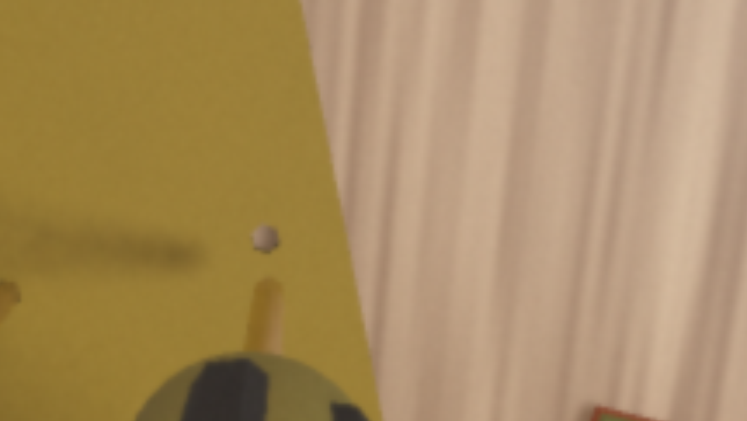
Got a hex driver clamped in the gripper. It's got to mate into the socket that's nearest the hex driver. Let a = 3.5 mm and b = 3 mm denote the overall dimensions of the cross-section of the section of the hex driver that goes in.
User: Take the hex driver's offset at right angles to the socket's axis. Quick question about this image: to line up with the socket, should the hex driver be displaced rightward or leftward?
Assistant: It should be displaced leftward.
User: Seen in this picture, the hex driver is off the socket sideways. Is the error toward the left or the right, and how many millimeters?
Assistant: Toward the right, 0.8 mm
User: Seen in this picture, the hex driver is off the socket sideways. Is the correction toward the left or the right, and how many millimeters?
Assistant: Toward the left, 0.8 mm
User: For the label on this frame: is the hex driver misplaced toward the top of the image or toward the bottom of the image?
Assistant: Bottom
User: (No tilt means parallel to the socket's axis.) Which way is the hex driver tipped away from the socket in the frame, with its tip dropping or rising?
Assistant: dropping
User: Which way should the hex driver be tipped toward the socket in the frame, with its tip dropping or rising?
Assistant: rising
